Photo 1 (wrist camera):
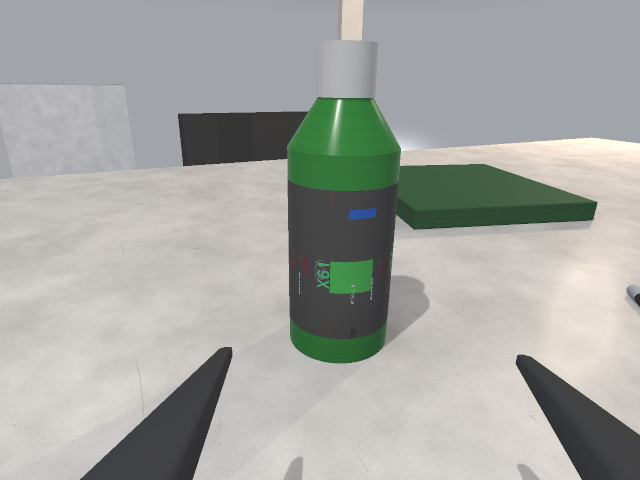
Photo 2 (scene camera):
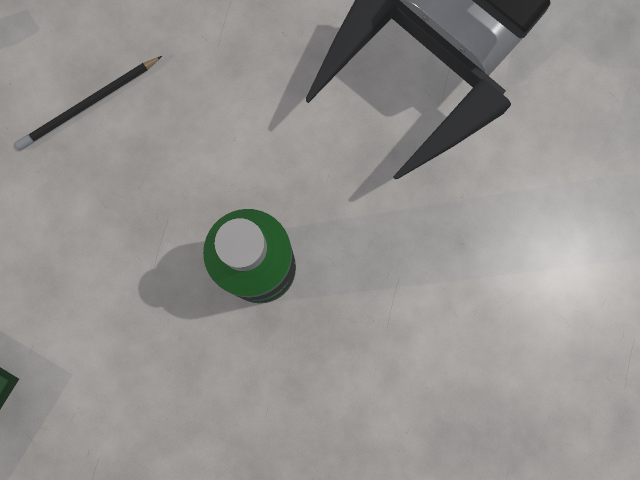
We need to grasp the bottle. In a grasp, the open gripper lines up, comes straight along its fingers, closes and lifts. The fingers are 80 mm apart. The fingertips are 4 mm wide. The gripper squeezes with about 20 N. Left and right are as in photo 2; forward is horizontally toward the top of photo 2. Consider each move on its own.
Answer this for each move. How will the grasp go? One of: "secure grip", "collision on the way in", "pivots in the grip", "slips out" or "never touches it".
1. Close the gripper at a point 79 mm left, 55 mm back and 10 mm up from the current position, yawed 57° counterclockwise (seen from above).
never touches it
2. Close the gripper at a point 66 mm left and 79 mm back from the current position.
secure grip
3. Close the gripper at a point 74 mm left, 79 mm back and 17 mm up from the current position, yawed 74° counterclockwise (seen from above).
secure grip
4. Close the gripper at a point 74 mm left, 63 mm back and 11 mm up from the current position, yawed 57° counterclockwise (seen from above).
slips out
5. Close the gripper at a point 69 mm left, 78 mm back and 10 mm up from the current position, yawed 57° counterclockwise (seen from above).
secure grip
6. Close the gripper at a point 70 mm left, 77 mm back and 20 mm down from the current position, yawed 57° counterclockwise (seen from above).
secure grip
